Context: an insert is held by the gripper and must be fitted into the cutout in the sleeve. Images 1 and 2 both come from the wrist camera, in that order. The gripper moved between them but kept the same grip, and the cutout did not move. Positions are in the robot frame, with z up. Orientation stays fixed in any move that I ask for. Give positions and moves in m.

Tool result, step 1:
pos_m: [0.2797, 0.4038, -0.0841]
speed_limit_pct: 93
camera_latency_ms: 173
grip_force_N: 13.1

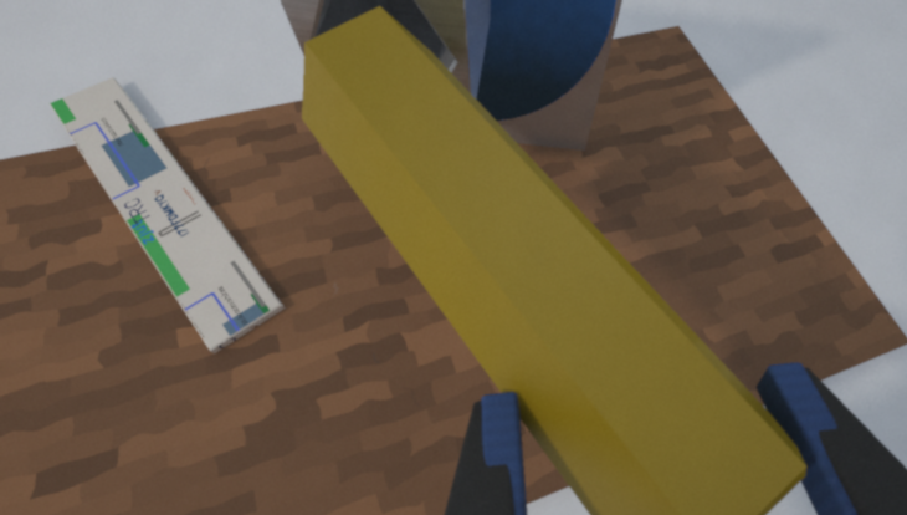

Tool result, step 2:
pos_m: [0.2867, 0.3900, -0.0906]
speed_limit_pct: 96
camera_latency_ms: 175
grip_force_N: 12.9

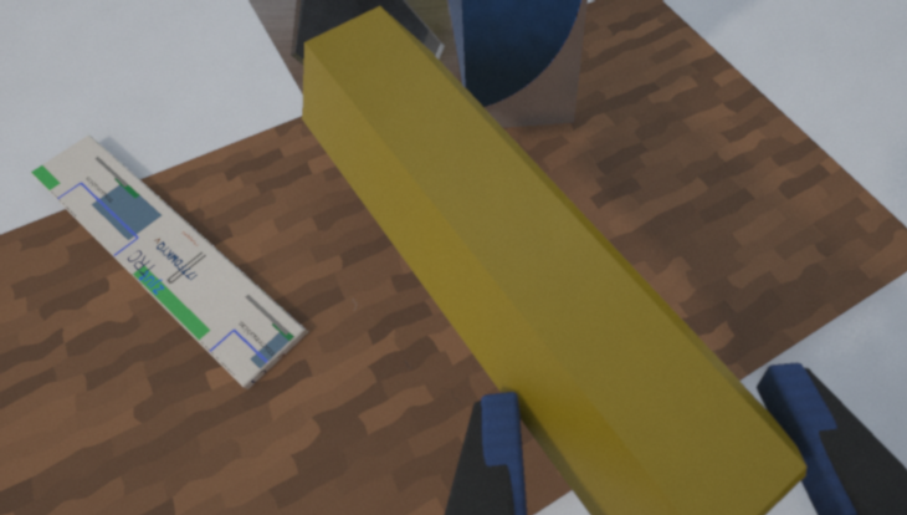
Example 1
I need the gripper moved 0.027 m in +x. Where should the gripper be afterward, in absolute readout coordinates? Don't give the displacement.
[0.3137, 0.3900, -0.0906]
